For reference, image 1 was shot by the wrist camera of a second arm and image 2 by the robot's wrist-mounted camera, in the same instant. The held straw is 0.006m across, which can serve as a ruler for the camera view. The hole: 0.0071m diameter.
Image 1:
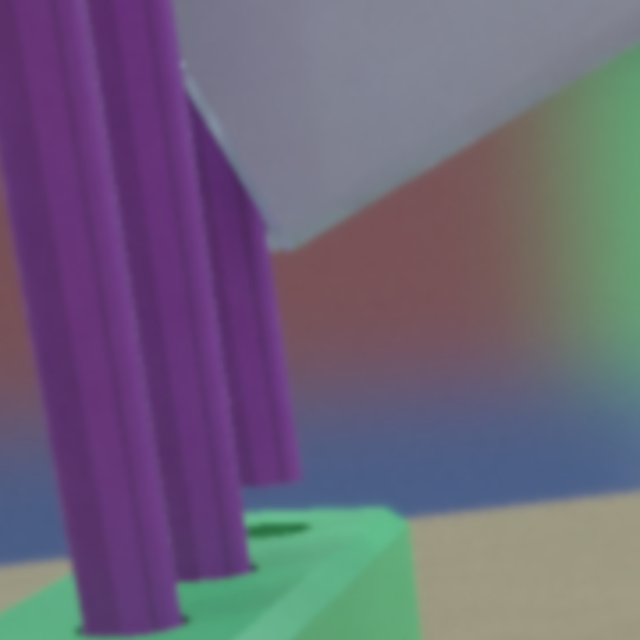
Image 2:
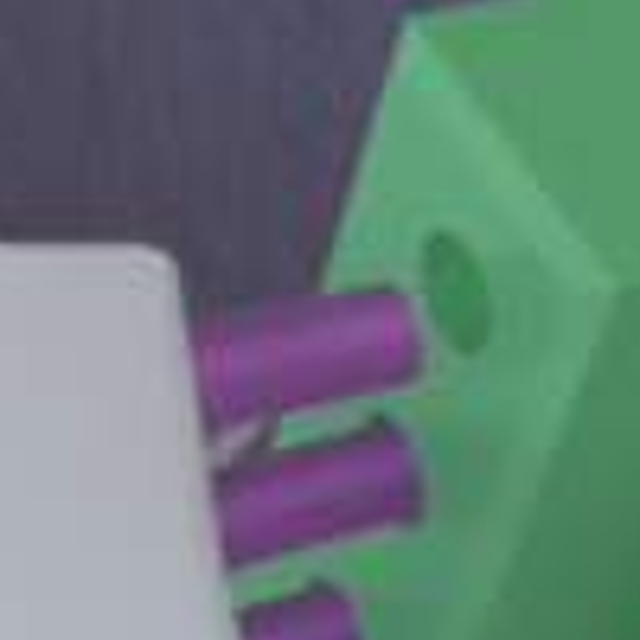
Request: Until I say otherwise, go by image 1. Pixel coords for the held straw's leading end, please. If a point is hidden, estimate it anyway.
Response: [263, 481]

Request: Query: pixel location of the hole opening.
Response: [267, 530]

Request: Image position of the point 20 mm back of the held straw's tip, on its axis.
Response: [220, 205]

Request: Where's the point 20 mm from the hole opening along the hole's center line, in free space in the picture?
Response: [231, 262]

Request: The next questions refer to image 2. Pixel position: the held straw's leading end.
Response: [395, 333]

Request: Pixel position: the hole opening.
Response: [455, 292]

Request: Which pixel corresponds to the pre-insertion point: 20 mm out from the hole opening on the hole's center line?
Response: [149, 374]

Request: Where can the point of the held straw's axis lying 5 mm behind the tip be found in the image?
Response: [319, 351]

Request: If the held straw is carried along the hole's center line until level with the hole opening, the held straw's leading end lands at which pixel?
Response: [454, 317]

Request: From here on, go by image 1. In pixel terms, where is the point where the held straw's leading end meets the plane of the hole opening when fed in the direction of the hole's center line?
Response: [270, 533]

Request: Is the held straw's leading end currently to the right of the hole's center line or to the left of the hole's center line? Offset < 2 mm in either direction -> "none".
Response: none

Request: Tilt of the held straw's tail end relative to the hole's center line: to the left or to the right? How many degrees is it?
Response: Left, 1°

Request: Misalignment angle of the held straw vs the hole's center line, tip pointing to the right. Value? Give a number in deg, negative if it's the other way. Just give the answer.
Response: 1

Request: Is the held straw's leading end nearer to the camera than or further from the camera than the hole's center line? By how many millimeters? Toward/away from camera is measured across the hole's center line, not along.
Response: Nearer, 2 mm

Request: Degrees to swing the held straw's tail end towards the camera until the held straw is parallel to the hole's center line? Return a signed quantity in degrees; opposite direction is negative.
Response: 1

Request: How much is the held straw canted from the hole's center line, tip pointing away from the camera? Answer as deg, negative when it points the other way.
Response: -1
